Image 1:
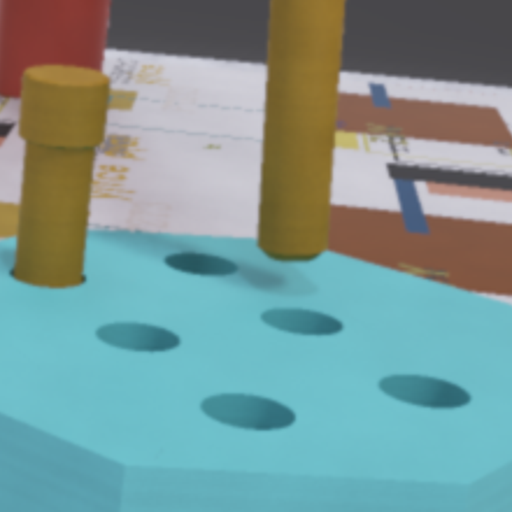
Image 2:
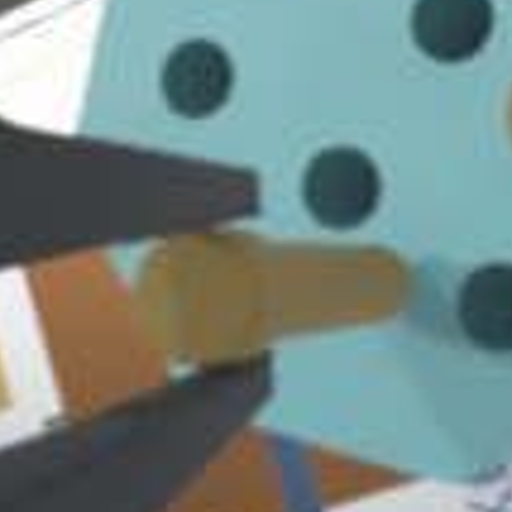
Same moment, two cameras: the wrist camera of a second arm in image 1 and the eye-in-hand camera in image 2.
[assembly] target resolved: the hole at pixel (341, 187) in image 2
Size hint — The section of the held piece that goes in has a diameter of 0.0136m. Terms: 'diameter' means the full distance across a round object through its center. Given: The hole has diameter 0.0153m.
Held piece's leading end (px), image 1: [291, 255]
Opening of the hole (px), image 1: [301, 321]
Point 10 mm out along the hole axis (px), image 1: [309, 270]
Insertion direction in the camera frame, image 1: [-0.06, 0.94, 0.35]
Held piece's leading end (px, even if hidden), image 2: [375, 283]
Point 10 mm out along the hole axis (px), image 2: [319, 185]
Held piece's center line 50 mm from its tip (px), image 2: [276, 290]
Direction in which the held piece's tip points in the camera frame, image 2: [0.28, 0.07, 0.96]
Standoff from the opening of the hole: 7.0 mm
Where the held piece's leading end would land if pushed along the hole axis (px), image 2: [389, 283]
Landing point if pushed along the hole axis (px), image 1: [286, 289]
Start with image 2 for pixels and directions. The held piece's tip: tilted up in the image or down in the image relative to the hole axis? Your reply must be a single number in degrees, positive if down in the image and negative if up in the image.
0
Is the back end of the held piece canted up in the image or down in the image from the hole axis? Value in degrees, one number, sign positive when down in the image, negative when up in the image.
0
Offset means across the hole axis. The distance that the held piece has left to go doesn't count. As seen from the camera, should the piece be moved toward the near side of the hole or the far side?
far
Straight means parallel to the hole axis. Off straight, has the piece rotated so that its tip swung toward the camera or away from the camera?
Away from the camera
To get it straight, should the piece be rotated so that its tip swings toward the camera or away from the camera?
Toward the camera
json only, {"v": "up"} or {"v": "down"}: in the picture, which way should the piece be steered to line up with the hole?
{"v": "up"}
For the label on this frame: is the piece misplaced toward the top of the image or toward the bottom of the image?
Bottom
